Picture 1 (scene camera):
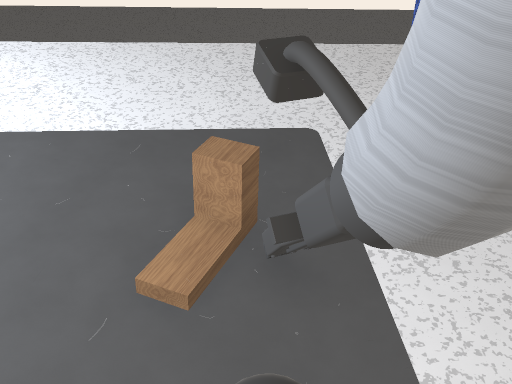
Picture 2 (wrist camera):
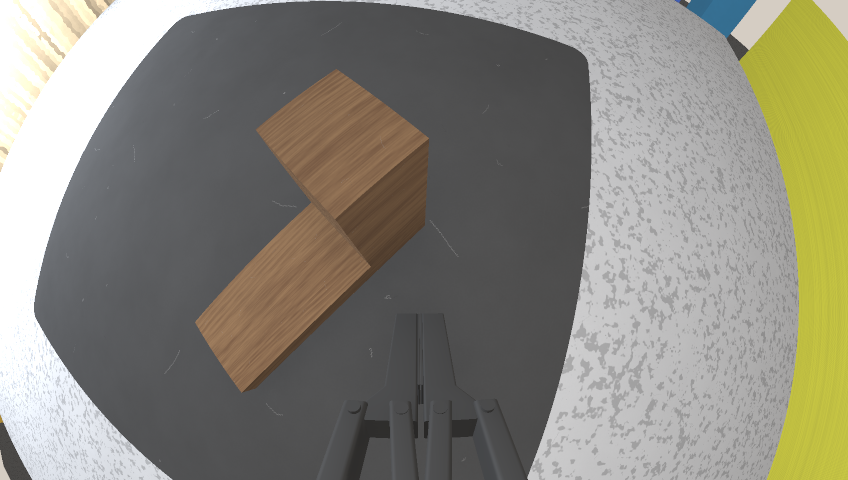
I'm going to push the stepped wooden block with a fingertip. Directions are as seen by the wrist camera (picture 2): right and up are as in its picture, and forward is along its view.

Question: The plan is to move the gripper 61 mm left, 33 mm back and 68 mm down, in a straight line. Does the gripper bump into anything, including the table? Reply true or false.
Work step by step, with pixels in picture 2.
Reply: Path of the gripper's tip: [419, 324] to [284, 476]
Height above the table: 7 mm to 19 mm
Nothing is in the way.
Answer: false

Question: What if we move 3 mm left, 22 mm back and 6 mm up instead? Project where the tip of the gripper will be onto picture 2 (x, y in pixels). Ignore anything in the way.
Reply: [410, 325]
